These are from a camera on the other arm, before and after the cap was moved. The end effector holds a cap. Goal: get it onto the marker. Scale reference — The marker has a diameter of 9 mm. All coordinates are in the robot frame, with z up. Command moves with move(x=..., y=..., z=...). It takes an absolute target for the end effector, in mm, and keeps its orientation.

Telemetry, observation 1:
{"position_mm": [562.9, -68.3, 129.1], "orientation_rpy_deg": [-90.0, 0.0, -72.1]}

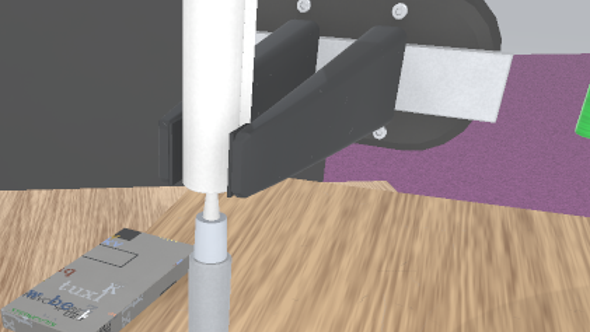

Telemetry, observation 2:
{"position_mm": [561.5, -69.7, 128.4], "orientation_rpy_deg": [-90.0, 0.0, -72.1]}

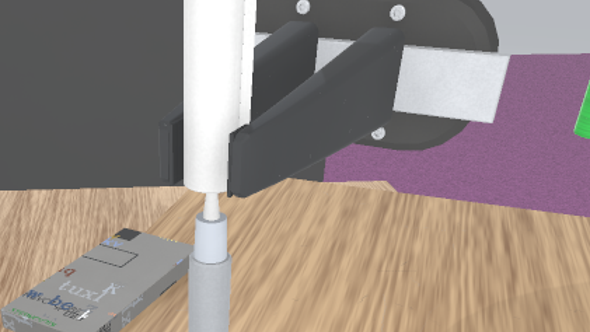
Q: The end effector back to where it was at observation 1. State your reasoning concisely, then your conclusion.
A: Now at [561.5, -69.7, 128.4]
Move by [1.4, 1.4, 0.7]
x: 561.5 + 1.4 = 562.9
y: -69.7 + 1.4 = -68.3
z: 128.4 + 0.7 = 129.1
Answer: move(x=562.9, y=-68.3, z=129.1)

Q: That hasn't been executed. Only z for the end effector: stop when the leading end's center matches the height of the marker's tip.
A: move(x=561.5, y=-69.7, z=126.7)
